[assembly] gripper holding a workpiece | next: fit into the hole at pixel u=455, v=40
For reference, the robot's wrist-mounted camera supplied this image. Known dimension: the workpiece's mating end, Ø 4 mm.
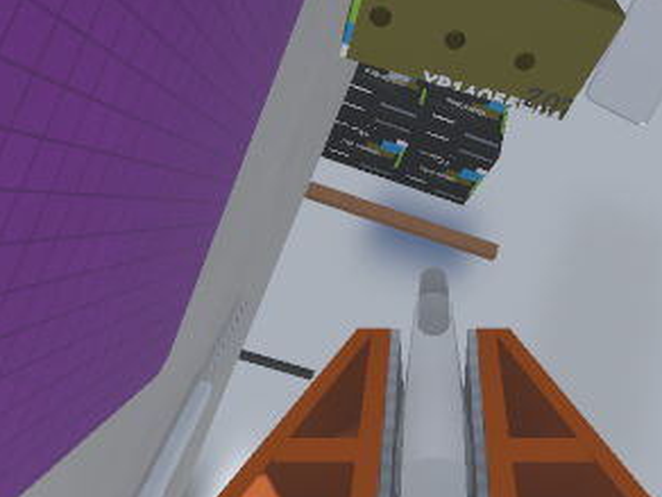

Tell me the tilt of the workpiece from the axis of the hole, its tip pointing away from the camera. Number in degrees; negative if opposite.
+15
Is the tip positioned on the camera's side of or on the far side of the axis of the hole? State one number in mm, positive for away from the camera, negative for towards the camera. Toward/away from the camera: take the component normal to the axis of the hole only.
+4.2
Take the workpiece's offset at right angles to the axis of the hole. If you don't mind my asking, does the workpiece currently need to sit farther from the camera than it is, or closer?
closer
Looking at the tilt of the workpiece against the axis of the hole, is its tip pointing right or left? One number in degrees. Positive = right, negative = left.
0
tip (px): (433, 275)
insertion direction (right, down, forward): [-0.02, -0.66, 0.75]
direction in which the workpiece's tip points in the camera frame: [0.00, -0.45, 0.90]
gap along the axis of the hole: 58.7 mm
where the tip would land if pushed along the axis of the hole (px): (427, 59)
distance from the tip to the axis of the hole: 7.4 mm
